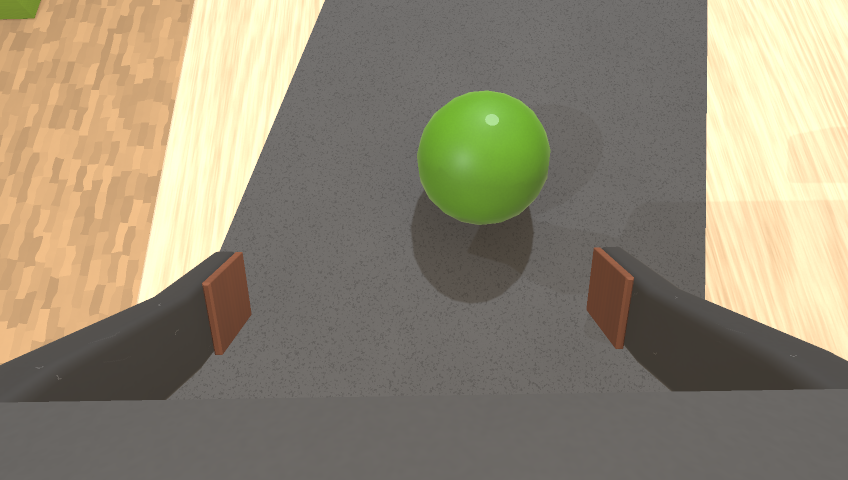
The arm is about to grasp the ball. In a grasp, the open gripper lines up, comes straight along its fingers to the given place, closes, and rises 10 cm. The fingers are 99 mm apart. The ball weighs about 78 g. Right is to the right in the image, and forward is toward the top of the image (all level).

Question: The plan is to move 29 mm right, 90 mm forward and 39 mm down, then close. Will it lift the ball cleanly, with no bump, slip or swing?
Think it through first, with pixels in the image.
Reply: Open fingertips: [373, 109] and [598, 107]
Their height above the table: 56 mm
Way in: clear.
The fingers overlap it by 16 mm from their tips.
They meet a corner or a slope.
That's too steep for friction to hold.
Answer: No.

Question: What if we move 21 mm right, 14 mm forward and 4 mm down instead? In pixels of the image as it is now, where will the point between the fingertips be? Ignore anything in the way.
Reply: [488, 242]

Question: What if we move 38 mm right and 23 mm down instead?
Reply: [531, 300]

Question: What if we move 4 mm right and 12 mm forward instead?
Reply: [432, 243]

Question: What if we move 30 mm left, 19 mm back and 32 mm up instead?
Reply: [273, 326]

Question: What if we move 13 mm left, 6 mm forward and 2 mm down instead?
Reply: [374, 264]

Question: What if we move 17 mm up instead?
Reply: [419, 263]

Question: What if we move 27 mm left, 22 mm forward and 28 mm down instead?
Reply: [345, 243]
